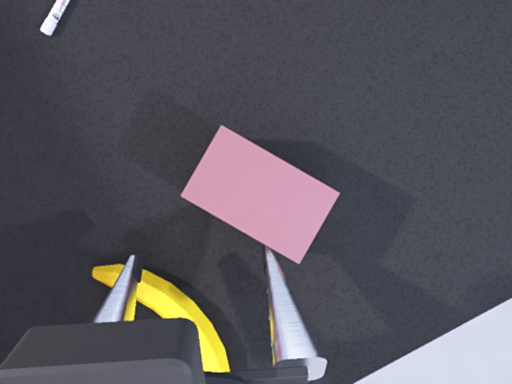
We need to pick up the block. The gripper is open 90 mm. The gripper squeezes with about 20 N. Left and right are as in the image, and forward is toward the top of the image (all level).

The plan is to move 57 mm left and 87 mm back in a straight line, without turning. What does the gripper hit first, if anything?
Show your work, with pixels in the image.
Path of the gripper's tip: [201, 255] to [125, 372]
Height above the table: 57 mm to 57 mm
Nothing is in the way.
Answer: Nothing
